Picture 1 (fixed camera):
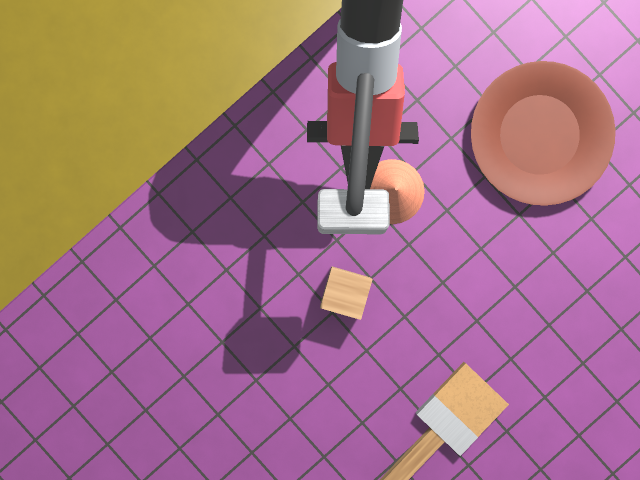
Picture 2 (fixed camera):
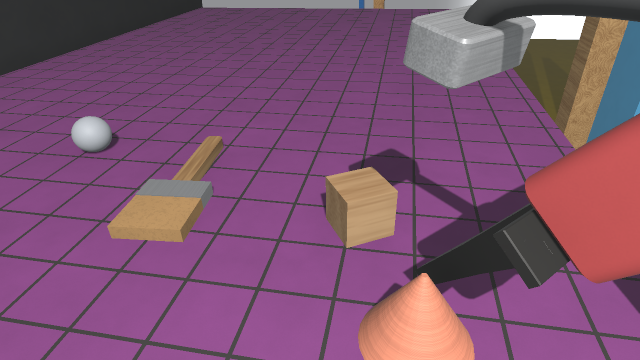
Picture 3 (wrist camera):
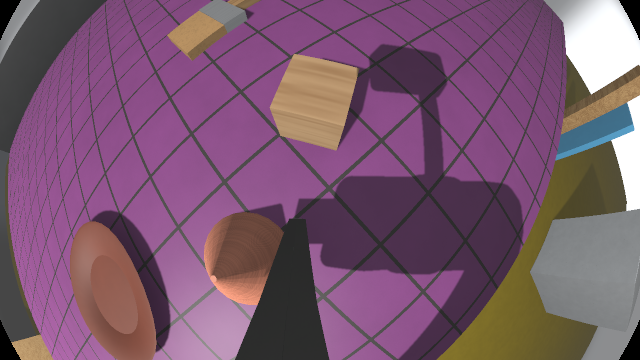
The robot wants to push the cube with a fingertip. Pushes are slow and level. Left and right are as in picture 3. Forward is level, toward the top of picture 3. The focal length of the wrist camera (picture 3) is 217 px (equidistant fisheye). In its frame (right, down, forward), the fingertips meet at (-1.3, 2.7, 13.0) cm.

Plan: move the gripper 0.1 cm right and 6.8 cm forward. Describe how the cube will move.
It slides, and turns clockwise by about 10° (seen from above).

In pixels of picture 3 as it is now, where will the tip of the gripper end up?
(302, 121)

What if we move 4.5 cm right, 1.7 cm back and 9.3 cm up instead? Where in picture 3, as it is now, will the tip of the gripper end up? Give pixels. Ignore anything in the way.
(469, 299)
